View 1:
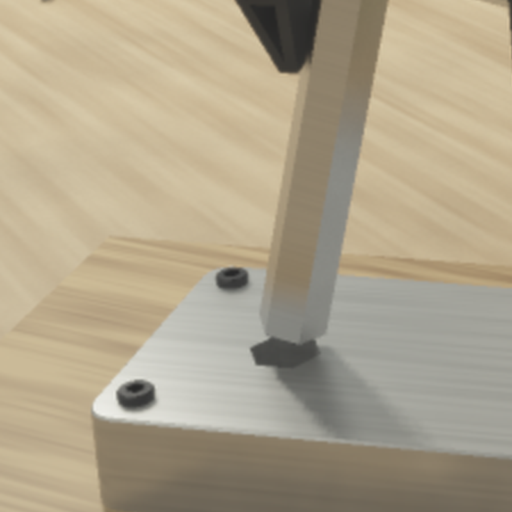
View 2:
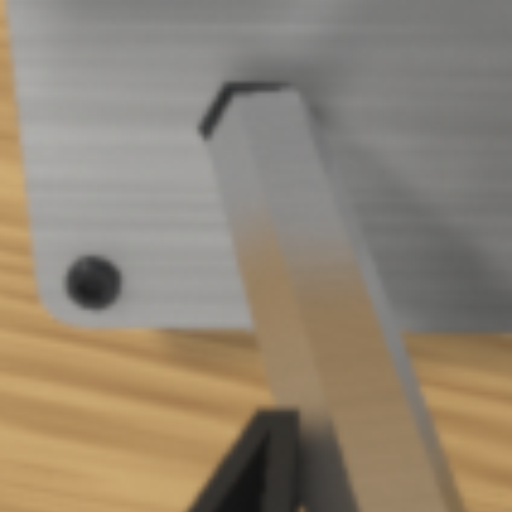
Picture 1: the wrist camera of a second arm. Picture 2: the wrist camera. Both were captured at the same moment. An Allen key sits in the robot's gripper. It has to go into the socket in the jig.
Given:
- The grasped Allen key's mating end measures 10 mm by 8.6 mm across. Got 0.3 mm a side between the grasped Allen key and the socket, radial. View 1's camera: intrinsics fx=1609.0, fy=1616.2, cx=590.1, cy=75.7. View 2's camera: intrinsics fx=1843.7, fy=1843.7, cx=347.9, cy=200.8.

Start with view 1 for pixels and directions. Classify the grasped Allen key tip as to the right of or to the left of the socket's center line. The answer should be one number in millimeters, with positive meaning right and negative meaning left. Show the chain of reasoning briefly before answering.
Tip at (291, 327), socket at (285, 350)
Gap along the axis ≈ 3.1 mm
Pushed straight in, it lands at (293, 347)
Its miss has a component of 8.2 px right
Scale that way ≈ 7.21 px/mm
Offset = 8.2 / 7.21 = 1.1 mm
Final answer: 1.1
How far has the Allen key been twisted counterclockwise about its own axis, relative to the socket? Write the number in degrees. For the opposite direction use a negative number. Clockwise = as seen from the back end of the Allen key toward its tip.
0
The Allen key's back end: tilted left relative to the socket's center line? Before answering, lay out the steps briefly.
Tip at (291, 327)
30 mm back along its center line: (325, 138)
If it were straight, that would be at (278, 128)
The difference has a component of 46.0 px right
At about 7.56 px/mm, that's 46.0 / 7.56 = 6.1 mm
Its back end leans asin(6.1 / 30) = 12° that way, so its tip points left
Final answer: No
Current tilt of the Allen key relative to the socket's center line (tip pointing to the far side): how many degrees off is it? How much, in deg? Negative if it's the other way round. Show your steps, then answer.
If it were straight, the Allen key would be seen about 62° from end-on
It's seen about 57° from end-on
Its back end leans 62 - 57 = 5° to the near side, so its tip points to the far side
Final answer: 5
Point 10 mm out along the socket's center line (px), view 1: (280, 286)
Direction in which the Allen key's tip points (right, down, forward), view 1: [-0.22, 0.90, 0.37]
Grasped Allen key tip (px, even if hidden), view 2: (264, 134)
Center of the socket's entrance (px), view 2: (258, 129)
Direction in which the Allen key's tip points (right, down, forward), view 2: [-0.19, -0.51, 0.84]
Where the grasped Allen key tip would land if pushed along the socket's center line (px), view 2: (267, 117)
